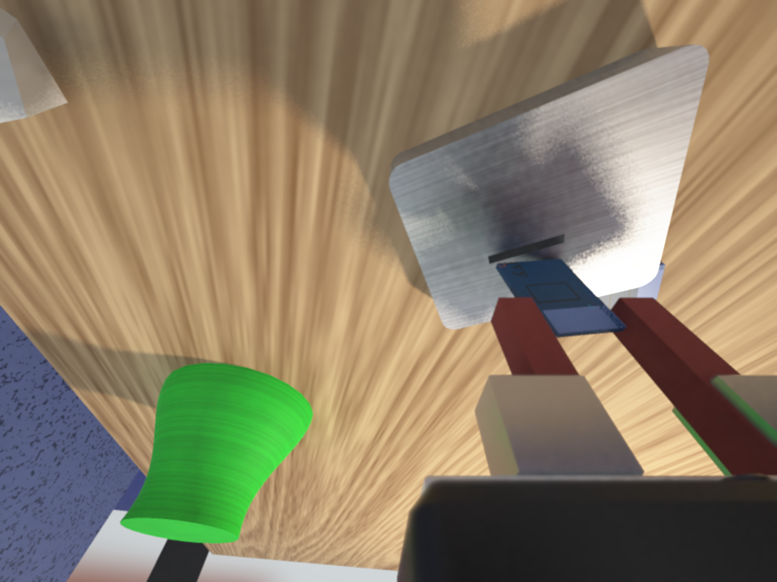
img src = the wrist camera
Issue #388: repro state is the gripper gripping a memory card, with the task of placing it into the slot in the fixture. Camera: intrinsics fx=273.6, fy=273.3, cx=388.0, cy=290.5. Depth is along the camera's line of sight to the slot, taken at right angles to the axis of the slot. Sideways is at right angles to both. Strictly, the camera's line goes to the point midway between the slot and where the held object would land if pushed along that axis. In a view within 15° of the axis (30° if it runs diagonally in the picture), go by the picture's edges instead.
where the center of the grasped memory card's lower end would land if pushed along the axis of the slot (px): [526, 260]
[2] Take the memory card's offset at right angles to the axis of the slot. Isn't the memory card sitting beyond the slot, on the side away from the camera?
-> Yes
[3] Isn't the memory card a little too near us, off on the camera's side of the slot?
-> No
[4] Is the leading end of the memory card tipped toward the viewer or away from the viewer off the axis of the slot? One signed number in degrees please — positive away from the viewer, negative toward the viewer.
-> -9
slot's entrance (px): [525, 249]
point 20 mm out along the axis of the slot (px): [548, 283]
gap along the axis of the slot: 2 mm
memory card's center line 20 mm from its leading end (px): [559, 302]
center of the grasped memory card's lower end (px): [528, 263]
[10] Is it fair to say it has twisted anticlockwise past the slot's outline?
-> No
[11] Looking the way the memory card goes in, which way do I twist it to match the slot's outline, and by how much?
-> Counterclockwise, 22°
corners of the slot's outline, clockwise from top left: [487, 256], [564, 233], [564, 242], [489, 264]
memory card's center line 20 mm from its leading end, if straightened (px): [552, 299]
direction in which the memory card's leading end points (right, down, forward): [-0.11, -0.68, 0.73]
